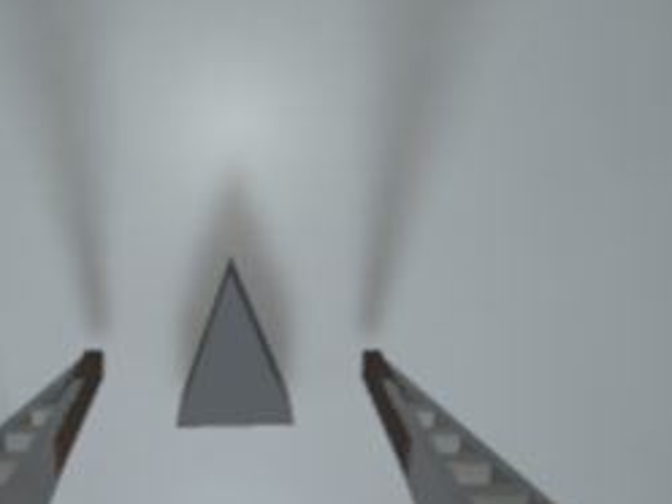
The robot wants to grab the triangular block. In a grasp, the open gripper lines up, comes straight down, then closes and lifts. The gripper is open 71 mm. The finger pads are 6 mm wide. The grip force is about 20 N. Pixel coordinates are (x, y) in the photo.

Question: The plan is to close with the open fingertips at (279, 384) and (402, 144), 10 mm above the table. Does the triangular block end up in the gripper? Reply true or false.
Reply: false
